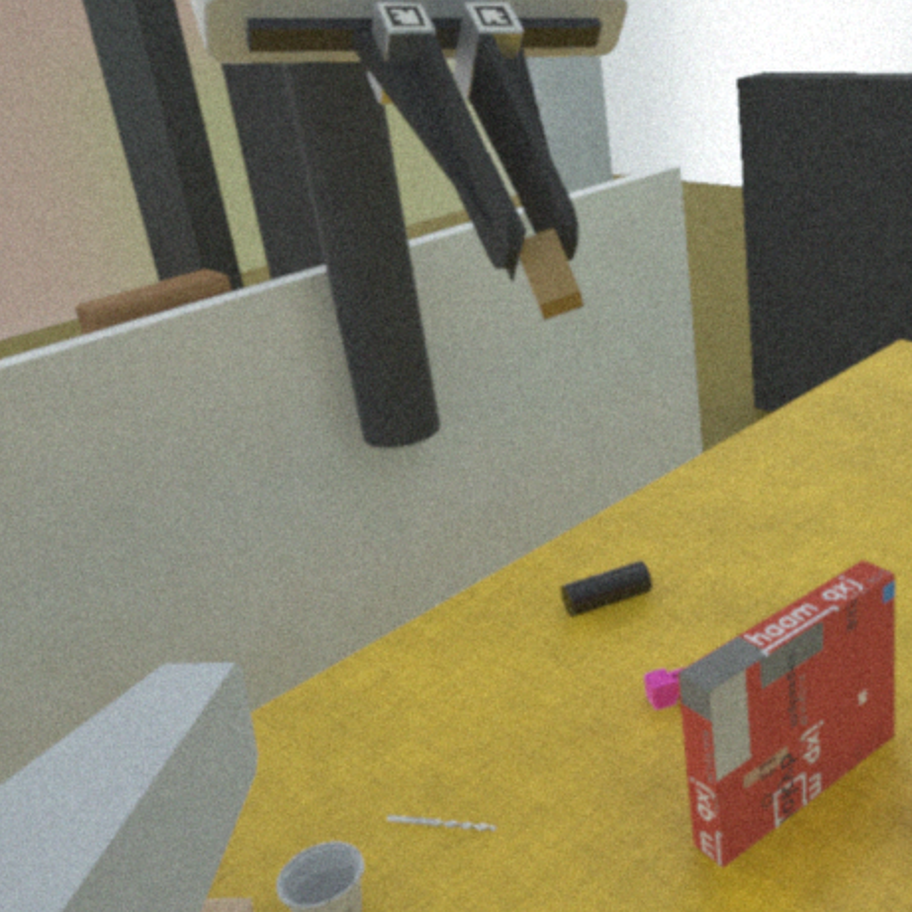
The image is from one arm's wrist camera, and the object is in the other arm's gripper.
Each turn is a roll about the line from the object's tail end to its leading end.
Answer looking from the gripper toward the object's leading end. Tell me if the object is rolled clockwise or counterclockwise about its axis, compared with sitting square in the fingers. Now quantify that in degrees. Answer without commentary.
Clockwise, 22.6°
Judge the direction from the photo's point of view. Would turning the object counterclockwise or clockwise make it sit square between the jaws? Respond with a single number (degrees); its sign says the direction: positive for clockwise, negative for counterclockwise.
22.6
